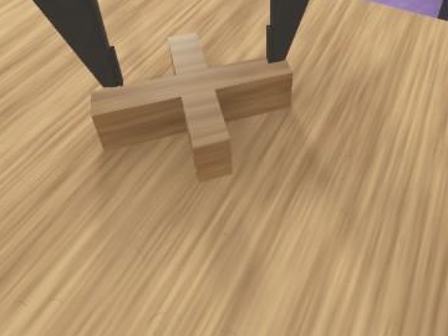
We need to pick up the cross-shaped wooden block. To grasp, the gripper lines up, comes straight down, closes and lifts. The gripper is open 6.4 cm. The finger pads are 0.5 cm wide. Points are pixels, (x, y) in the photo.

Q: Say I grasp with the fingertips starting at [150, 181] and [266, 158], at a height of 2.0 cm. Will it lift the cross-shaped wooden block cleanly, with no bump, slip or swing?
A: No.
